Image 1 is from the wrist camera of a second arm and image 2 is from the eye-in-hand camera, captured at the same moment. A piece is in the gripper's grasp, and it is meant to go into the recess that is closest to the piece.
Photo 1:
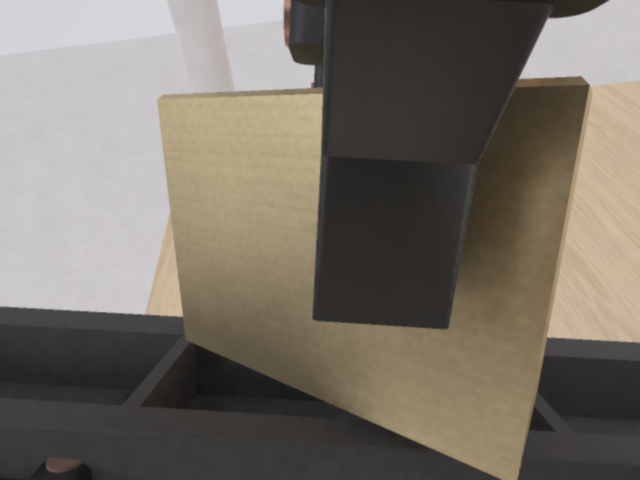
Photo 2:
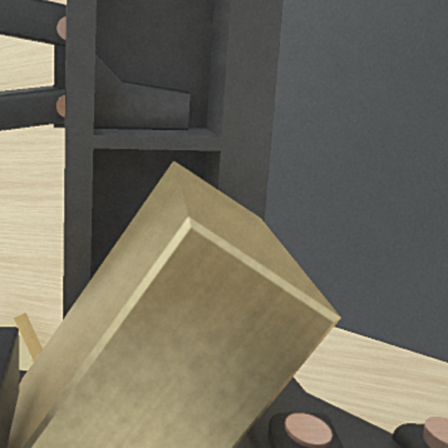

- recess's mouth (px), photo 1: [343, 374]
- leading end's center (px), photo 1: [343, 365]
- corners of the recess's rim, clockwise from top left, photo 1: [195, 335], [489, 352], [556, 431], [139, 406]
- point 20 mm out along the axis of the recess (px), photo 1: [350, 261]
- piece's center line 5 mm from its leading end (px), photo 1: [343, 338]
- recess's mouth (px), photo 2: [150, 294]
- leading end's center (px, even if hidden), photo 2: [135, 300]
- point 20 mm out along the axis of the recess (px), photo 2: [164, 351]
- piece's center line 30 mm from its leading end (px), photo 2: [127, 393]
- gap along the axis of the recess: 4 mm
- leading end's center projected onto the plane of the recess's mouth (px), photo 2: [134, 292]
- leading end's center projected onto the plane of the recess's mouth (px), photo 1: [342, 385]

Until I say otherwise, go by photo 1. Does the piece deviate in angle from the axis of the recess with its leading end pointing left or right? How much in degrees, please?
right, 2 degrees

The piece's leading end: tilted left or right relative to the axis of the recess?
right

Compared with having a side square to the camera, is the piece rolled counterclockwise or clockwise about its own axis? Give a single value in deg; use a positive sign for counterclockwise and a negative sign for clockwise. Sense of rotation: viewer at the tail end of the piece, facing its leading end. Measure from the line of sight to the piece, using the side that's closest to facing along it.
-30

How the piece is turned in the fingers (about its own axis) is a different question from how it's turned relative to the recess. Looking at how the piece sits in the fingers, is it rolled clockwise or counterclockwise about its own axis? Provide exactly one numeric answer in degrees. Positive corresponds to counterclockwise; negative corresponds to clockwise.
-32

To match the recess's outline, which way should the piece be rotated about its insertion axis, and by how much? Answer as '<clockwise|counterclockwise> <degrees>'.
counterclockwise 32

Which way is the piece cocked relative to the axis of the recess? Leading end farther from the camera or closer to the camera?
farther

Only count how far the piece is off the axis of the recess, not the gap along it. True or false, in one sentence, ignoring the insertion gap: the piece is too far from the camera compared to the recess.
False, it is not too far from the camera.

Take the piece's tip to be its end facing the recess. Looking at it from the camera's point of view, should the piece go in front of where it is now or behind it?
behind

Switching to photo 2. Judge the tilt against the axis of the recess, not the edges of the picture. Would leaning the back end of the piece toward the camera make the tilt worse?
Yes

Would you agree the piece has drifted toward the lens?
Yes

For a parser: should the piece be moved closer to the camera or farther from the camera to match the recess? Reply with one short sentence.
It should be moved farther from the camera.
